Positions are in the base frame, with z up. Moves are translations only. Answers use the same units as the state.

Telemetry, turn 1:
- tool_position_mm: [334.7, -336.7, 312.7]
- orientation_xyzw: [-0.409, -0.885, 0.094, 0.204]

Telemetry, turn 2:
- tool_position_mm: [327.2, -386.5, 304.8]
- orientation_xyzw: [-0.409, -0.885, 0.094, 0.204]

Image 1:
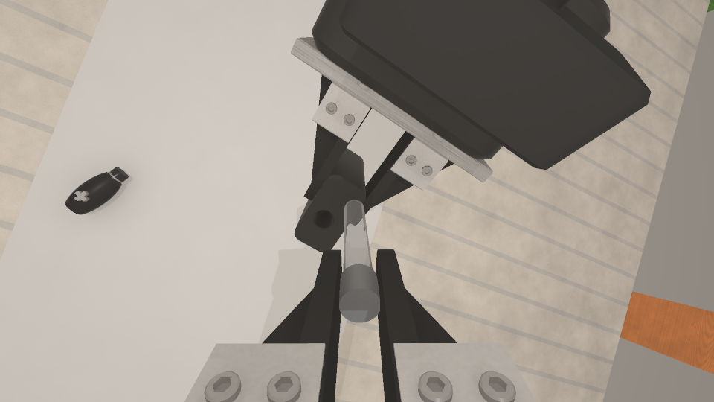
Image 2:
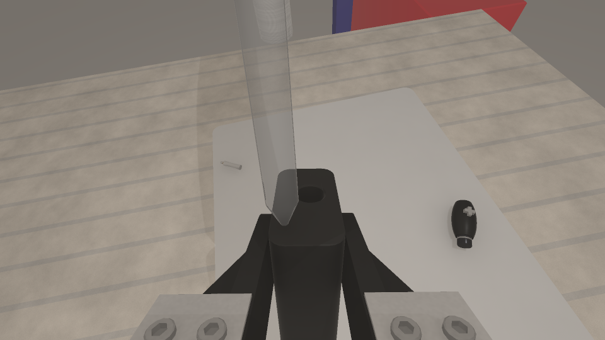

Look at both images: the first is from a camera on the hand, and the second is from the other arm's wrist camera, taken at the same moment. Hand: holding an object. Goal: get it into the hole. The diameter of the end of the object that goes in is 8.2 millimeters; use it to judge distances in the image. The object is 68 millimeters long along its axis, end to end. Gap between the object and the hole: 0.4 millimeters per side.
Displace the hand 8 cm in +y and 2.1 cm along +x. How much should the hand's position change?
[21.0, 80.0, 0.0]
